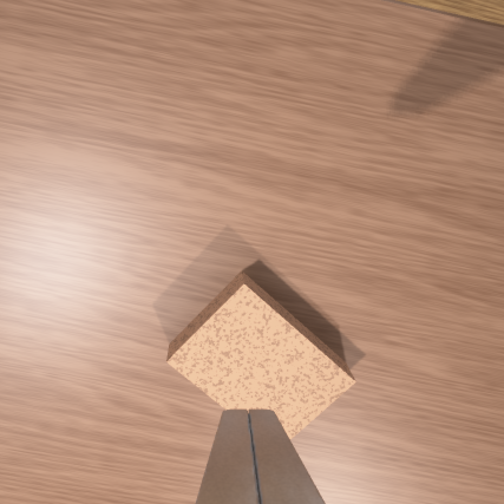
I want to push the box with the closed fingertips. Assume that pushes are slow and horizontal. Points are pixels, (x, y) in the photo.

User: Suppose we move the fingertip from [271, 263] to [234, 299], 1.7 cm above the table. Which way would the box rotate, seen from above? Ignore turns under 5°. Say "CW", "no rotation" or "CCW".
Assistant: CCW
